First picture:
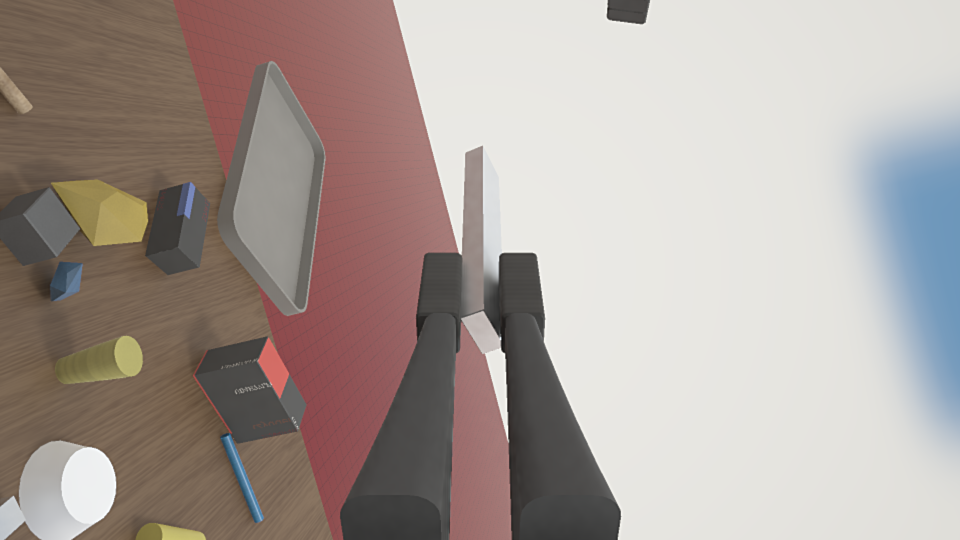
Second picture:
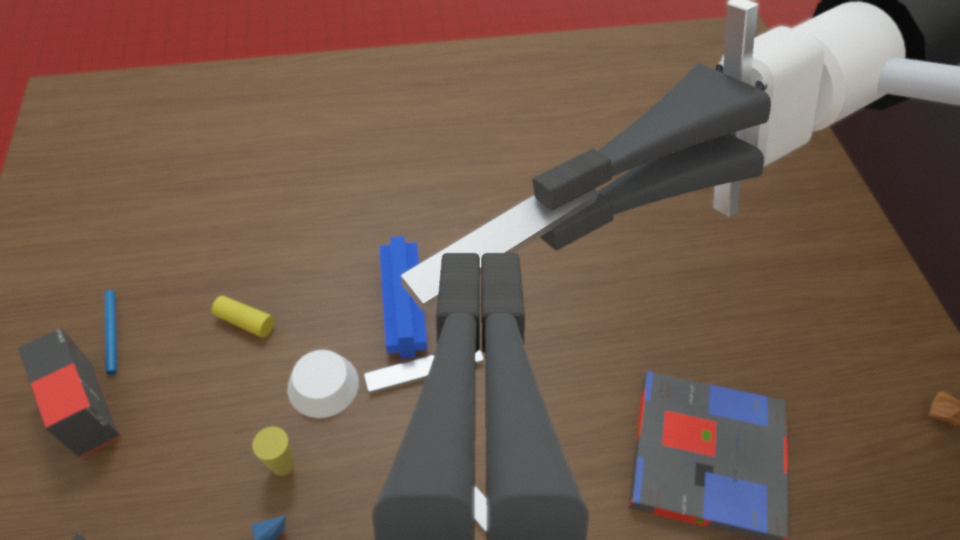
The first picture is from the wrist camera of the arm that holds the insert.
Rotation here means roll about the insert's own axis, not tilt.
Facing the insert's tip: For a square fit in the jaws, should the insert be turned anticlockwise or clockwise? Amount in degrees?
24° anticlockwise
